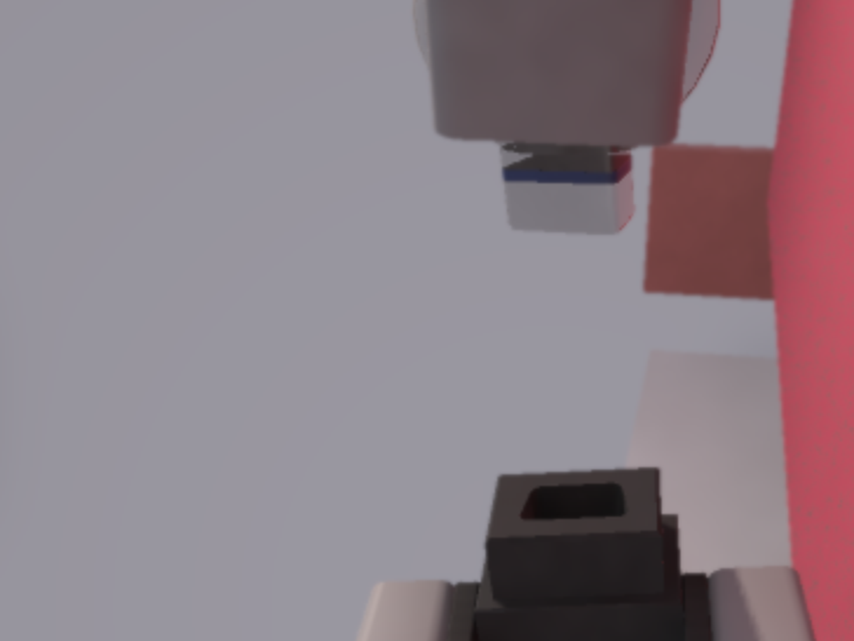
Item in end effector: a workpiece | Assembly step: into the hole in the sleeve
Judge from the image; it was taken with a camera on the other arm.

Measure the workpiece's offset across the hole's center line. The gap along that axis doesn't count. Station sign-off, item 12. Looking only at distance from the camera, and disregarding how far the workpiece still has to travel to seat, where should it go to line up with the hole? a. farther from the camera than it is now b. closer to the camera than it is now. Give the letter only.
a
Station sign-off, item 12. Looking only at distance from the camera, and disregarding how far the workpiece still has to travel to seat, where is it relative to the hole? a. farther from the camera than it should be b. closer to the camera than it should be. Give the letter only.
b
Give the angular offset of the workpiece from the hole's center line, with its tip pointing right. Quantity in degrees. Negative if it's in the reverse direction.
0
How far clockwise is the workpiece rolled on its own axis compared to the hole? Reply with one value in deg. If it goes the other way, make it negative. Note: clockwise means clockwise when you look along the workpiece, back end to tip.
24
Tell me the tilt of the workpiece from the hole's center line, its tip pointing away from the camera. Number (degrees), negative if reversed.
-3
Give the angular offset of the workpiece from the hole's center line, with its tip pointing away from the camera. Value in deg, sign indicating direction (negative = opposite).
-3
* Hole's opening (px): (575, 501)
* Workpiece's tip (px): (575, 222)
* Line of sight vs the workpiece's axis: 75°
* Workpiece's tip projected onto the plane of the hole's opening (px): (598, 506)
